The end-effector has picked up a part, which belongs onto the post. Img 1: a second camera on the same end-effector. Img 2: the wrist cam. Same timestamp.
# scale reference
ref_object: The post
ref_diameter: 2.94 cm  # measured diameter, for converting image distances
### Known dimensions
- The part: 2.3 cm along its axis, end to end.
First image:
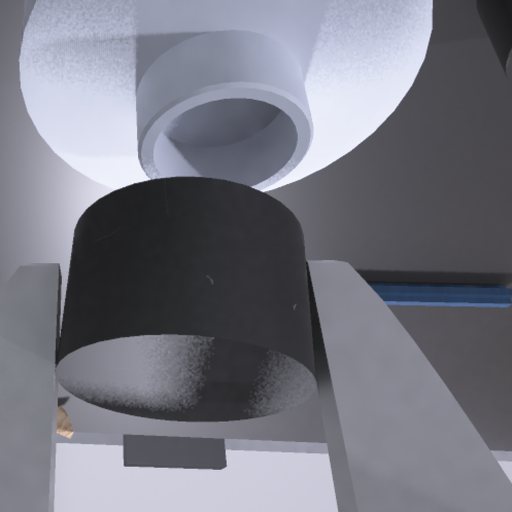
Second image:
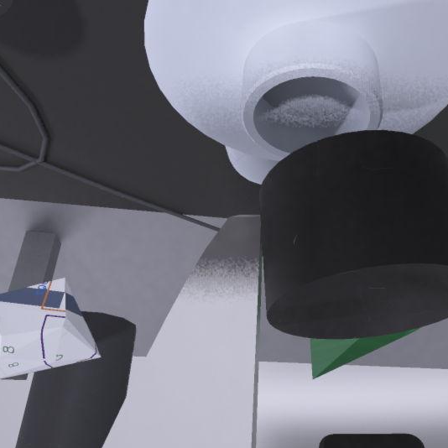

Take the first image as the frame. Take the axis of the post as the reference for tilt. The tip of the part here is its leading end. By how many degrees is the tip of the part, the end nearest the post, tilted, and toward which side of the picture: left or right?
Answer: 5.0° to the right
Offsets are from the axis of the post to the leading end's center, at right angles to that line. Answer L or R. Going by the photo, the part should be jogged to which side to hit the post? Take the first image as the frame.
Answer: R
